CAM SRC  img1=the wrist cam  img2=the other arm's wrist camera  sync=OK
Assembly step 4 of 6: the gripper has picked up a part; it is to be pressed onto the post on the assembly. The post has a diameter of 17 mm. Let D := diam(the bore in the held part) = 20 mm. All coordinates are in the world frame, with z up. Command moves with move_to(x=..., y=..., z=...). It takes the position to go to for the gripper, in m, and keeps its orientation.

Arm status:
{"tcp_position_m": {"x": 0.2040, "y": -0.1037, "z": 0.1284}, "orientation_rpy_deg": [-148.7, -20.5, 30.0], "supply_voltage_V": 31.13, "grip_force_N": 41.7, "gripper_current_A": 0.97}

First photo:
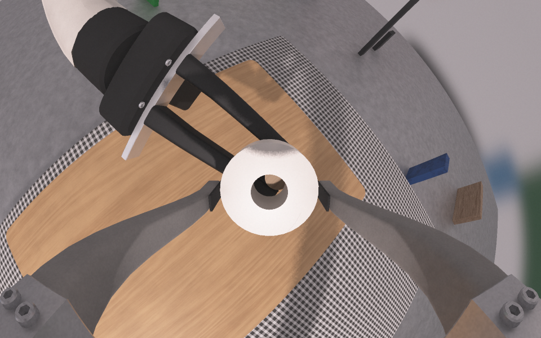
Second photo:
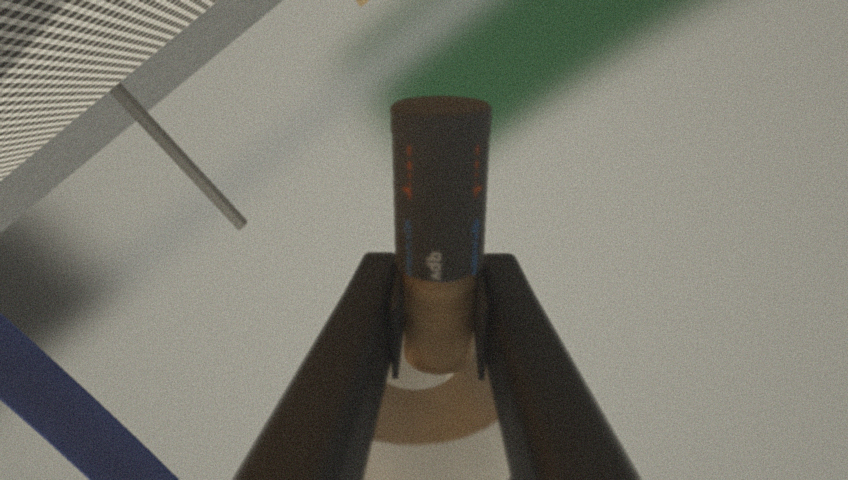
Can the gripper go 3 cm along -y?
move_to(x=0.2040, y=-0.1337, z=0.1284)
